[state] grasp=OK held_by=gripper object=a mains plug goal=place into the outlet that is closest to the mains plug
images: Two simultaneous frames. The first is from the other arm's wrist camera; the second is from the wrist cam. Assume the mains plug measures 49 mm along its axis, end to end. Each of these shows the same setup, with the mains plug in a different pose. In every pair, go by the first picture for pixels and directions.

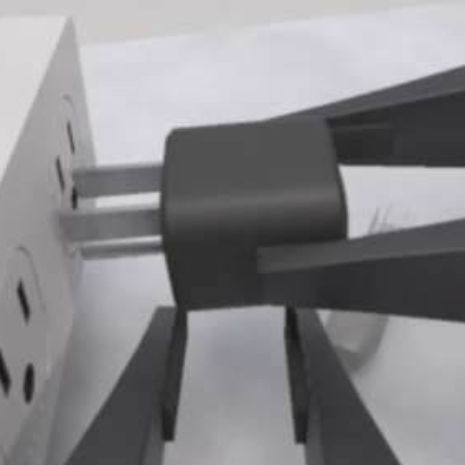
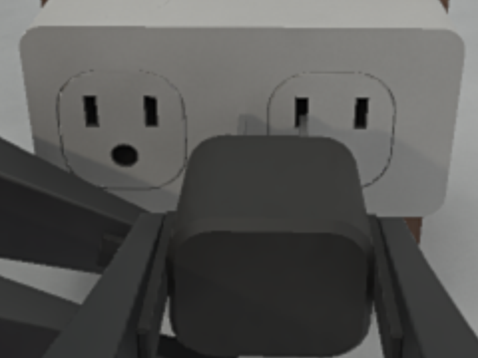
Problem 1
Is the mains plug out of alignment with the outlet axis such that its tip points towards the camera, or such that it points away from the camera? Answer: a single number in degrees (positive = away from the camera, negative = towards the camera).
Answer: 4
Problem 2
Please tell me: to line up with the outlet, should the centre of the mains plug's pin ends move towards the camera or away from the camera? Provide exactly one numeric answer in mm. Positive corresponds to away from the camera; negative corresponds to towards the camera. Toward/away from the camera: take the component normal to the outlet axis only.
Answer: 8
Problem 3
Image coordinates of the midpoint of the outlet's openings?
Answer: [70, 177]
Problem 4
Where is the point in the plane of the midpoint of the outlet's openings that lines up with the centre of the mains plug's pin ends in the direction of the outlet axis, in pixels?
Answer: [61, 226]
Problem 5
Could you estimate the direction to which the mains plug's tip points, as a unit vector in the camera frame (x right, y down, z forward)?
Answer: [-1.00, 0.09, 0.03]

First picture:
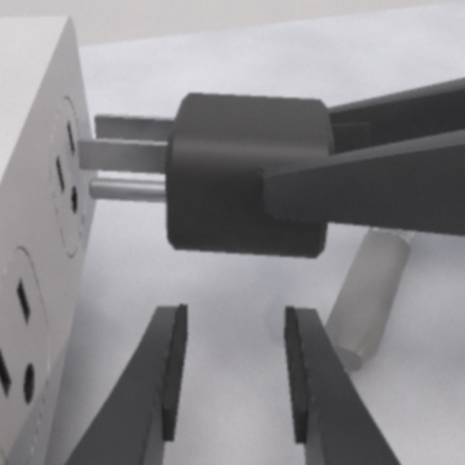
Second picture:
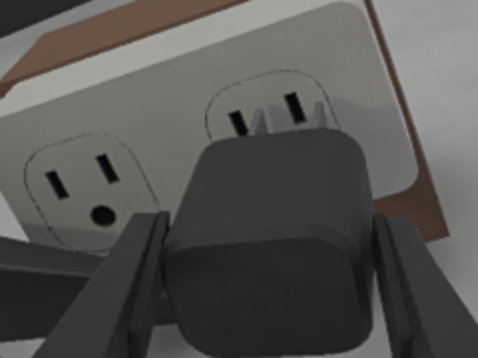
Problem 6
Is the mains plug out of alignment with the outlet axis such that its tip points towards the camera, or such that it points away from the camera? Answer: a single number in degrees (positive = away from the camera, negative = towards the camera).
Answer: 4
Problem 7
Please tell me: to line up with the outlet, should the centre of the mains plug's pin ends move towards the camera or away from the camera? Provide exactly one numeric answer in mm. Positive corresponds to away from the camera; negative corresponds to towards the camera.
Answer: -4
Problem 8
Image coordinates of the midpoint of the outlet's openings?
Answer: [70, 177]
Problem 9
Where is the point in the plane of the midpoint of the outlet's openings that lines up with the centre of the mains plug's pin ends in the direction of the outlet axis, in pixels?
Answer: [73, 163]
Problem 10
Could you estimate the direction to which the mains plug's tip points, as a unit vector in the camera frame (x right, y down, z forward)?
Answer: [-1.00, -0.06, 0.04]
